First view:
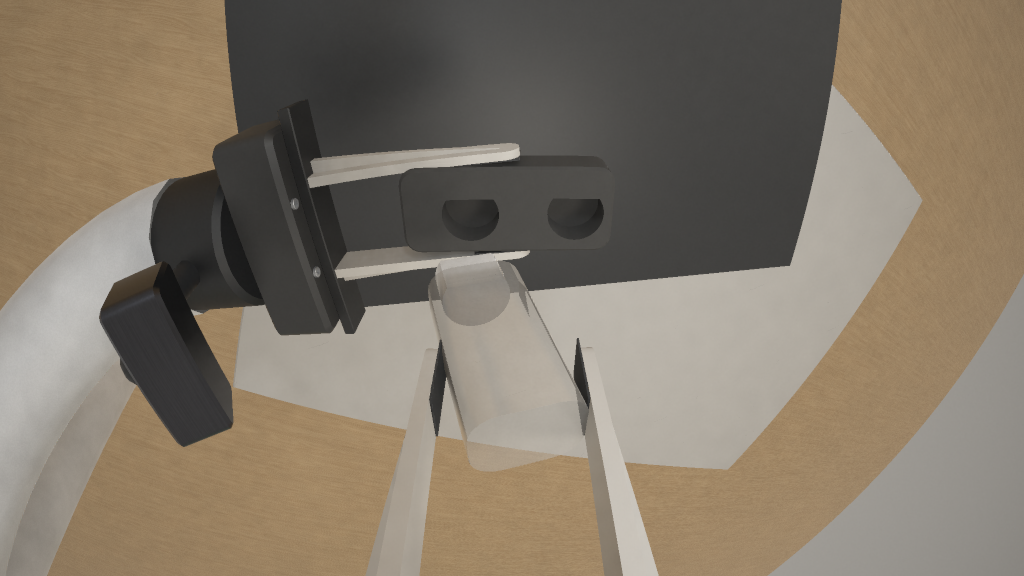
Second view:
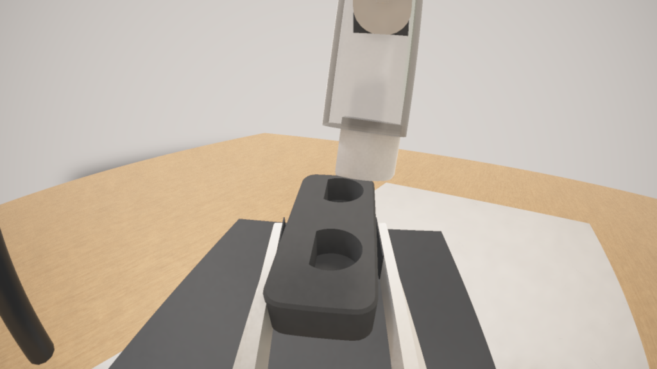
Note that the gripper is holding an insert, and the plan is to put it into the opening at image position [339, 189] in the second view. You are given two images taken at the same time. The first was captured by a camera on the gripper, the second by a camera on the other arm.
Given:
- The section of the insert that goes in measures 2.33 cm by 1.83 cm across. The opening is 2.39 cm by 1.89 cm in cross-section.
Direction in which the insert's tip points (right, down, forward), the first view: [-0.28, -0.59, 0.76]
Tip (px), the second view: (357, 171)
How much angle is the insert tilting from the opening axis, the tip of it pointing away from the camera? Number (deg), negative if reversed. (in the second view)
-15
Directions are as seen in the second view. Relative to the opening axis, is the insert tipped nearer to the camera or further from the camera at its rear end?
Further
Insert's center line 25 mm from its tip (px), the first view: (482, 314)
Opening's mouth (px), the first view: (575, 214)
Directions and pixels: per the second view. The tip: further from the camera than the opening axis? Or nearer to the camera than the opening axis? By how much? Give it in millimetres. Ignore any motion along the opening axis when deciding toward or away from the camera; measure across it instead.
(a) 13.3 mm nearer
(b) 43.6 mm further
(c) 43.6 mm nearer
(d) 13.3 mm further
c
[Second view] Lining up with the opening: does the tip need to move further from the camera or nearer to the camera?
Further
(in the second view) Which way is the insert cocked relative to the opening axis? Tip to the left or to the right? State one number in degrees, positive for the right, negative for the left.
-6
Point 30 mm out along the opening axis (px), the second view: (340, 132)
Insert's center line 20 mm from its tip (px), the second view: (366, 109)
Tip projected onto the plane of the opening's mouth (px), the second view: (353, 248)
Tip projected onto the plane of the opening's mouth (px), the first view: (472, 233)
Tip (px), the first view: (466, 271)
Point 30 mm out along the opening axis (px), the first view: (586, 246)
